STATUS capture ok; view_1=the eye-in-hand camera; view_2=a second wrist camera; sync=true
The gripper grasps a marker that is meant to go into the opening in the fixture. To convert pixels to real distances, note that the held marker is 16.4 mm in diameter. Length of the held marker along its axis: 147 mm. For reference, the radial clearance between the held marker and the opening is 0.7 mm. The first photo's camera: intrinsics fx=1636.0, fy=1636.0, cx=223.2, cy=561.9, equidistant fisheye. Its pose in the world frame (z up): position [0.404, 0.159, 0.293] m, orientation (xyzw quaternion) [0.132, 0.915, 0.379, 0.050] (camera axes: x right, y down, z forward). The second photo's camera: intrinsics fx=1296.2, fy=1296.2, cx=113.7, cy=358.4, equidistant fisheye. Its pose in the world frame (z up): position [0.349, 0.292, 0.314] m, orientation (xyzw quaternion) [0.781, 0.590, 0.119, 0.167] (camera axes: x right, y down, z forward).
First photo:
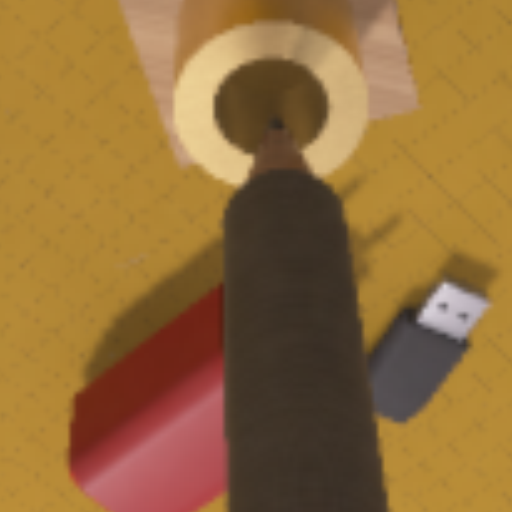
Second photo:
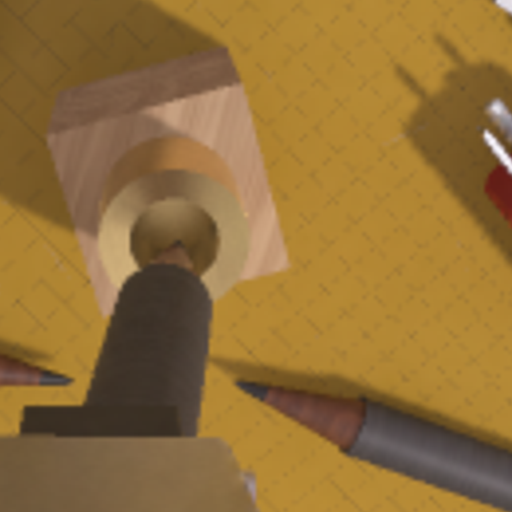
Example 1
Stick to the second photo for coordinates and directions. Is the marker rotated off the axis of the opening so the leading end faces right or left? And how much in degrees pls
6° right
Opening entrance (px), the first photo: (271, 108)
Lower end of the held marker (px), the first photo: (275, 121)
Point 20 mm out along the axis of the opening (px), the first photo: (275, 176)
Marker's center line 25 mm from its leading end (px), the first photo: (281, 193)
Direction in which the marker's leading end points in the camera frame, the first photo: [-0.01, -0.63, 0.78]
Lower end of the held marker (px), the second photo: (178, 243)
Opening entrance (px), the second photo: (174, 242)
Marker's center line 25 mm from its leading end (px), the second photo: (168, 289)
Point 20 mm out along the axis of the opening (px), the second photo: (178, 277)
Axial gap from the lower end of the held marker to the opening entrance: 2.7 mm
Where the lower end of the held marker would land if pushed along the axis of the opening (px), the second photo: (177, 239)
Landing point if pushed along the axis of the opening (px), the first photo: (275, 112)
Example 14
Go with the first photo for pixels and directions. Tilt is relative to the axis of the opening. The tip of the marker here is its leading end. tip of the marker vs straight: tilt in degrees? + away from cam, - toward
+6°
